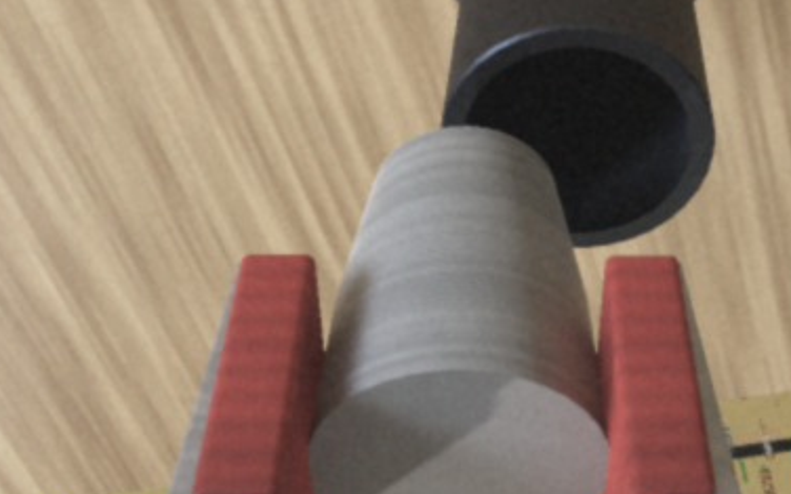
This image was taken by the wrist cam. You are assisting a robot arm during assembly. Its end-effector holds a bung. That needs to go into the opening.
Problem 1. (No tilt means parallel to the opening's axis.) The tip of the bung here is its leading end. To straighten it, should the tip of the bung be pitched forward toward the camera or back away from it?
The tip should be pitched back away from the camera.
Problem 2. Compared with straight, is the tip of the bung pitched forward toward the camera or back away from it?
The tip is pitched forward toward the camera.
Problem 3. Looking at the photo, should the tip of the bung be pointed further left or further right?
It should be pointed further right.
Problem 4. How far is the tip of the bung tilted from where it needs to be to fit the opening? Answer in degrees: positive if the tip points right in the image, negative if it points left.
-3.4°
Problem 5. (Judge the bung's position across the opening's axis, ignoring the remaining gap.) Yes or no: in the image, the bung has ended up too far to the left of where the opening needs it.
Yes
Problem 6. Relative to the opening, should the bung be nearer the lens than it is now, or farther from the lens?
Nearer
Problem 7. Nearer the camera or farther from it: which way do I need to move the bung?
Nearer the camera.
